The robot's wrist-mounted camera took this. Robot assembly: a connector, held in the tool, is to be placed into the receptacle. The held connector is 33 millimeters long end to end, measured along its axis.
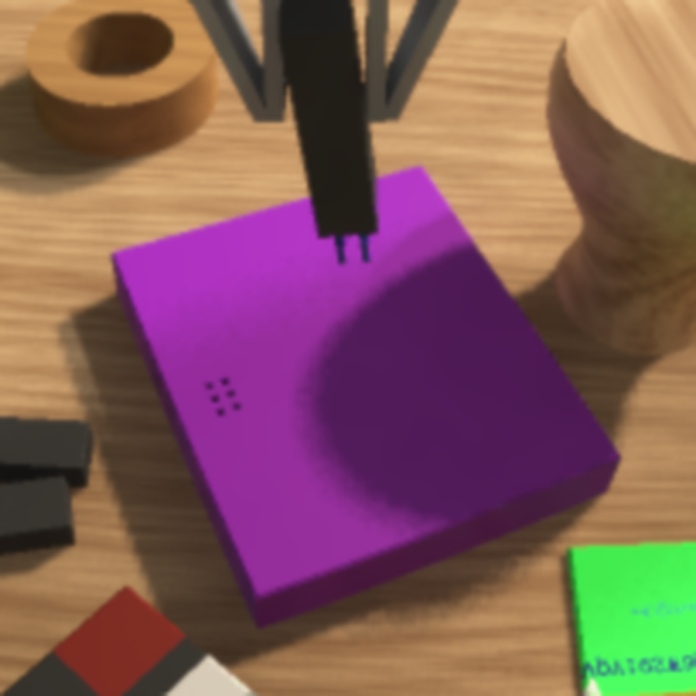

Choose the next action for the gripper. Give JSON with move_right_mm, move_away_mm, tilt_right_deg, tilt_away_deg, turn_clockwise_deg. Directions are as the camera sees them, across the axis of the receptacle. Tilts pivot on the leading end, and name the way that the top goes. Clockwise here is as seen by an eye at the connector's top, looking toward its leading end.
{"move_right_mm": -16.6, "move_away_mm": 18.7, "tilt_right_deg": 9, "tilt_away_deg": 4, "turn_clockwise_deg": -23}
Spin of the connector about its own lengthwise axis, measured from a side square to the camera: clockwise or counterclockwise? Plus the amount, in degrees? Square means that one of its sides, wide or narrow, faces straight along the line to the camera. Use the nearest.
Clockwise, 6°
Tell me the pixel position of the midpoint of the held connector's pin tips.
x=354, y=241
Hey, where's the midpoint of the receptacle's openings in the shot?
x=222, y=396
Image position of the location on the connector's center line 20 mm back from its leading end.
x=331, y=107
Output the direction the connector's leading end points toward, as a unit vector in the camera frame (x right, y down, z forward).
[0.12, 0.66, 0.75]
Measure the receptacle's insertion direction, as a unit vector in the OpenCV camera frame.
[-0.03, 0.71, 0.70]
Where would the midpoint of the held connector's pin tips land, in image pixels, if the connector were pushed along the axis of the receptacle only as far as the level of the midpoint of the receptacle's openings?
x=337, y=501
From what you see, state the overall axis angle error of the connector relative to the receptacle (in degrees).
9°
